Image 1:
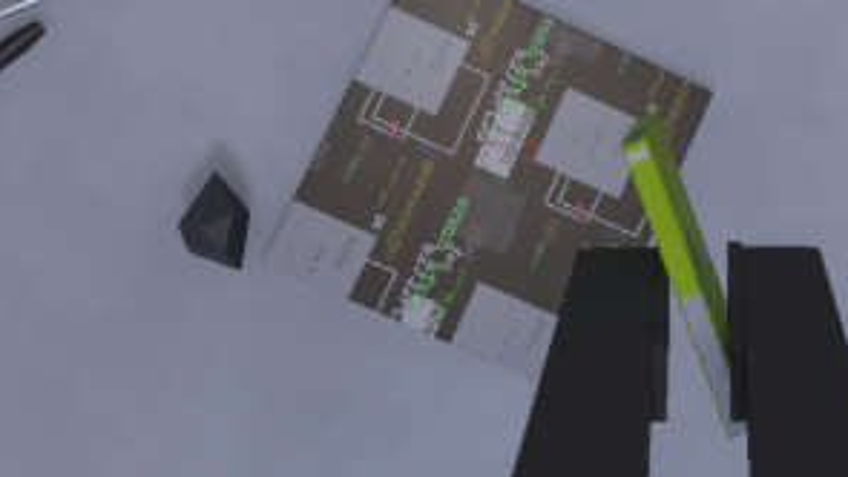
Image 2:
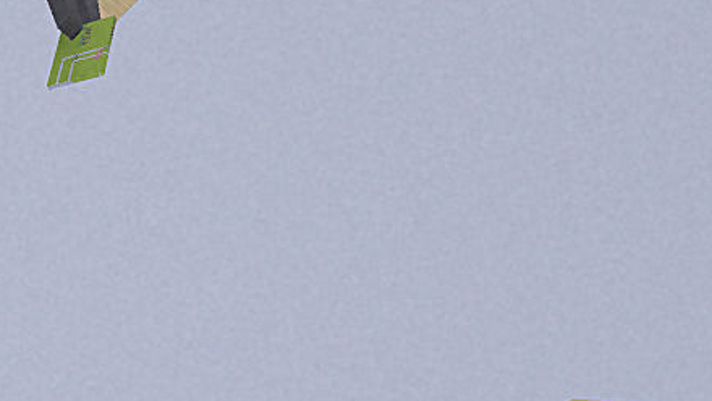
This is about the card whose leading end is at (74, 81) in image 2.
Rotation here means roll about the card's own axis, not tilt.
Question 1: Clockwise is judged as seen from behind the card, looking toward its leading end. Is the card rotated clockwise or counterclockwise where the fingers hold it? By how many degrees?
21° counterclockwise
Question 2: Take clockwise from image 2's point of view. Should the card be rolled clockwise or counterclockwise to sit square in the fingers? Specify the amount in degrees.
21° counterclockwise
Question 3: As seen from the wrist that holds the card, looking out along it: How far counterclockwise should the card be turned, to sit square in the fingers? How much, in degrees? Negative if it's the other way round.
-21
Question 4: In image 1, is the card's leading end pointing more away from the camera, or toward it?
Away
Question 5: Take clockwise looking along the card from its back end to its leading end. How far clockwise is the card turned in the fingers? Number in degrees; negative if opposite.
-21
